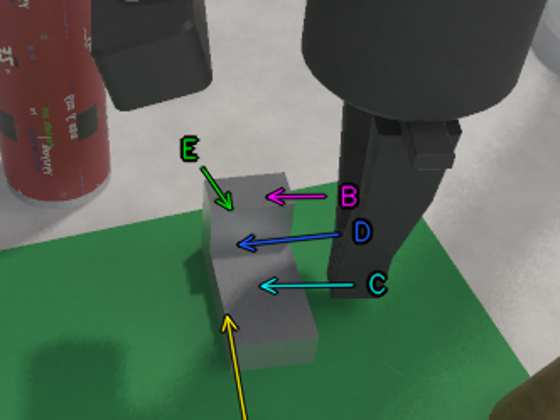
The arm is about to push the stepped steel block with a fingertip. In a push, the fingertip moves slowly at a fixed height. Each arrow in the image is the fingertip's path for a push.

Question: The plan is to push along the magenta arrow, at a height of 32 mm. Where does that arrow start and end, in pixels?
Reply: From (324, 196) to (268, 196)

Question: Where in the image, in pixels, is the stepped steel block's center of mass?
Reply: (253, 267)

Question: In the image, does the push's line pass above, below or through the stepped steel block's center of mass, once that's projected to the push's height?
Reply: Above it

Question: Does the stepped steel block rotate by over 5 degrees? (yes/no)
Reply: yes
